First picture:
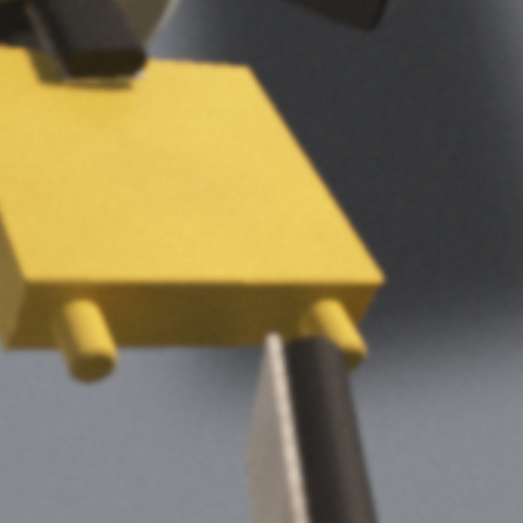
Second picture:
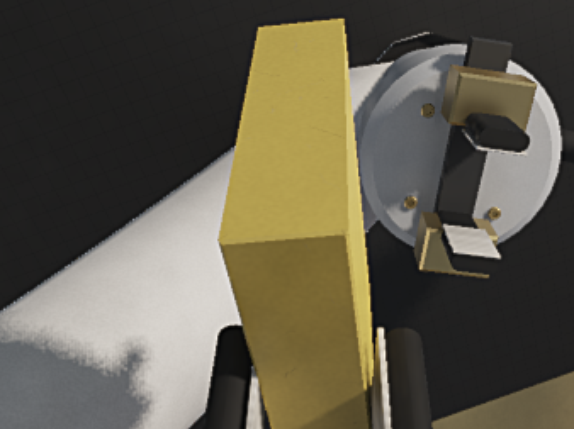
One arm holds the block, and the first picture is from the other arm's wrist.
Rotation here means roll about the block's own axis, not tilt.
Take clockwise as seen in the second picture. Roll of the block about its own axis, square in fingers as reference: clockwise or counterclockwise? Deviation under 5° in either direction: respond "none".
Counterclockwise
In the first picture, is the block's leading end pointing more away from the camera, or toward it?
Toward
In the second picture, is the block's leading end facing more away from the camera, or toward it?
Away
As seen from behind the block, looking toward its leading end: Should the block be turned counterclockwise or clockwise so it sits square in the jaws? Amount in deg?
Clockwise, 8°
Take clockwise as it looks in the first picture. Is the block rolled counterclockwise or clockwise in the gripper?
Clockwise
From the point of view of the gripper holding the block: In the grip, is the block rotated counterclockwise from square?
Yes
